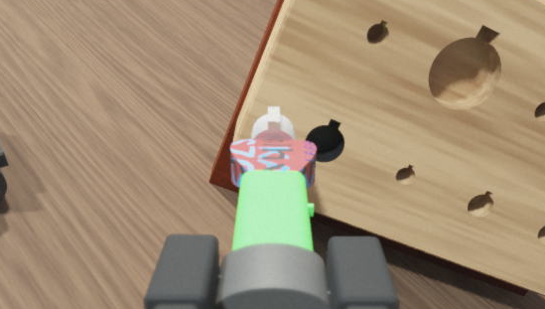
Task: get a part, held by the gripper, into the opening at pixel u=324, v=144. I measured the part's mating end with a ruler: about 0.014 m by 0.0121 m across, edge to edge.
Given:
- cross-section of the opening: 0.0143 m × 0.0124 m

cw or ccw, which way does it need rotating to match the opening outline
cw
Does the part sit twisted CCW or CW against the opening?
It sits twisted 21.6° CCW.
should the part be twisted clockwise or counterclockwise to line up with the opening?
clockwise
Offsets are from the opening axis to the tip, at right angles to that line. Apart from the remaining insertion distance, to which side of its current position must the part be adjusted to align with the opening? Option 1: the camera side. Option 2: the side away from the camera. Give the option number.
2
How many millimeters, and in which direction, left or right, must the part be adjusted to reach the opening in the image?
15 mm, right
